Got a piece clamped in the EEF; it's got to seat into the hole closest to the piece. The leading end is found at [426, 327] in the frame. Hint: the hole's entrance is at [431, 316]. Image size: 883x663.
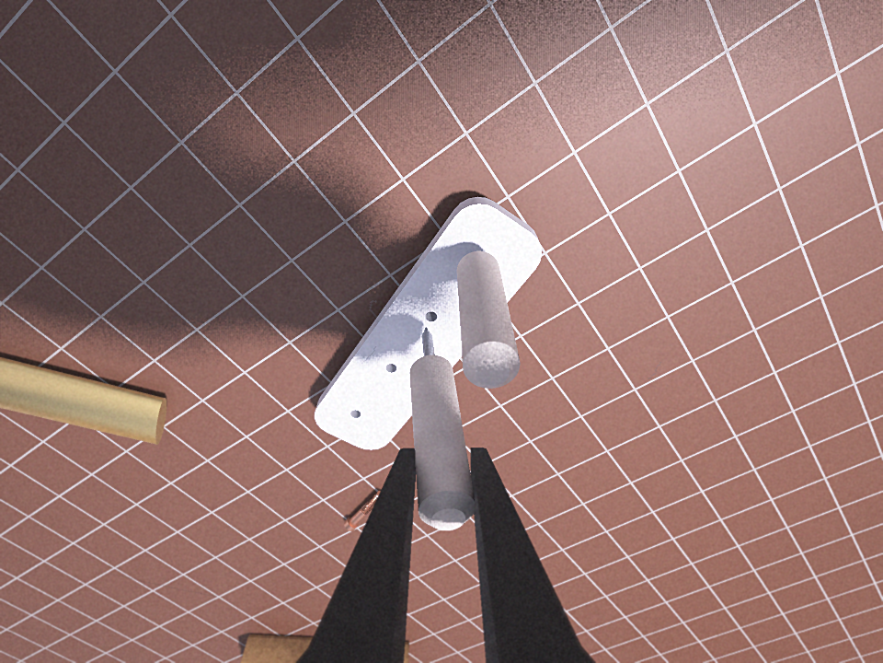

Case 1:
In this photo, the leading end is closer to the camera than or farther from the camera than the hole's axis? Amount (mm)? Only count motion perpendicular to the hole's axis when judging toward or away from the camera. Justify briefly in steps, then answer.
Leading end at [426, 327], hole at [431, 316]
Gap along the axis ≈ 2.6 mm
Pushed straight in, it lands at [426, 322]
Its miss has a component of 5.8 px farther from the camera
Scale that way ≈ 3.38 px/mm
Offset = 5.8 / 3.38 = 1.7 mm
Answer: farther, 1.7 mm
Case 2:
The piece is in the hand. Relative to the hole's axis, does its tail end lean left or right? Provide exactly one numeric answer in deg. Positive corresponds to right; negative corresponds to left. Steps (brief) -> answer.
Leading end at [426, 327]
50 mm back along its center line: [444, 487]
If it were straight, that would be at [420, 479]
The difference has a component of 24.9 px right
At about 5.74 px/mm, that's 24.9 / 5.74 = 4.3 mm
Its tail end leans asin(4.3 / 50) = 5° that way, so its leading end points left
Answer: 5
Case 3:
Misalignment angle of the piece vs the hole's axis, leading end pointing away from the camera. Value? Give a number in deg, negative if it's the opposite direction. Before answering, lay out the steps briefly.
Leading end at [426, 327]
50 mm back along its center line: [444, 487]
If it were straight, that would be at [420, 479]
The difference has a component of 7.9 px farther from the camera
At about 4.02 px/mm, that's 7.9 / 4.02 = 2.0 mm
Its tail end leans asin(2.0 / 50) = 2° that way, so its leading end points closer to the camera
Answer: -2
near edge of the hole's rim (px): [431, 311]
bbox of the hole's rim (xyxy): [425, 311, 437, 321]
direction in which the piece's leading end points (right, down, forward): [-0.09, -0.56, 0.82]
